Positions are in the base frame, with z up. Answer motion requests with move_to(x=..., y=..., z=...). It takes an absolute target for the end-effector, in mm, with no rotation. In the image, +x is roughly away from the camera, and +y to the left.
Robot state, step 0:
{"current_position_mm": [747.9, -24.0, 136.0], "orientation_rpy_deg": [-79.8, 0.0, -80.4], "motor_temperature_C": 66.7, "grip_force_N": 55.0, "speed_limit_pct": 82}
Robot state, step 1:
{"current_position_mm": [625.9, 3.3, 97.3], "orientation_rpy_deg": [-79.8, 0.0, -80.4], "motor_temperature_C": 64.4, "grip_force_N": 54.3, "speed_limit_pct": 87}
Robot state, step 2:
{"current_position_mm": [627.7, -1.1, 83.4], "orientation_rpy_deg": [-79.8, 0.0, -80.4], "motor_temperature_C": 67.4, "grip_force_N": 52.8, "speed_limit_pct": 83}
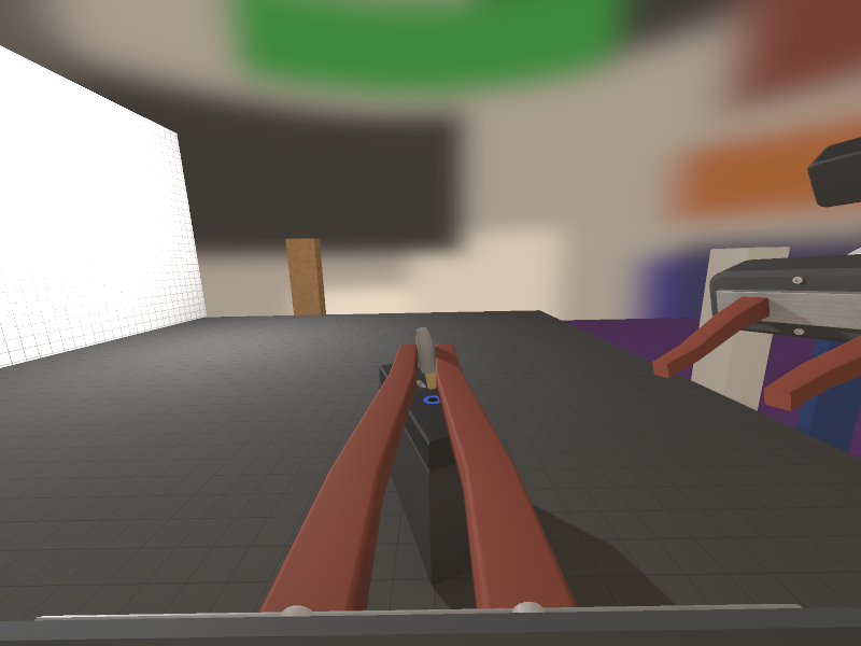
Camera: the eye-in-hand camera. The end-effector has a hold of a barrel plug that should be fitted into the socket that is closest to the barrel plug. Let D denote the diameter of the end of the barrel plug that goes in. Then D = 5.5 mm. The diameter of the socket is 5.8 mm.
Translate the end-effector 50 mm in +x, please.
move_to(x=677.7, y=-1.1, z=83.4)

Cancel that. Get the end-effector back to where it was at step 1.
move_to(x=625.9, y=3.3, z=97.3)
